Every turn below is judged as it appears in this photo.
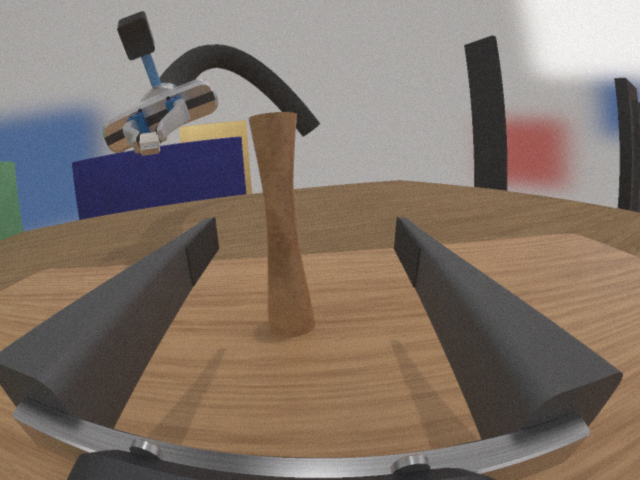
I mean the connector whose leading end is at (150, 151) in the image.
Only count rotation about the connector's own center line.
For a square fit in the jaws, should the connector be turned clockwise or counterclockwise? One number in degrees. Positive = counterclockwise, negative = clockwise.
18
